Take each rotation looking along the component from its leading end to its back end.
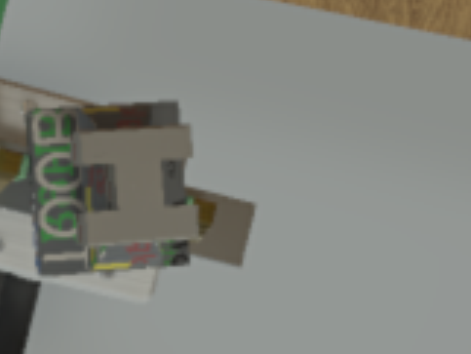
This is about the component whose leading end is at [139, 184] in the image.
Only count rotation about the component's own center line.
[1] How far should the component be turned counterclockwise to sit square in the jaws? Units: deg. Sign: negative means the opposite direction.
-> -18
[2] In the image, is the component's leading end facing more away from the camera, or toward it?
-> Toward
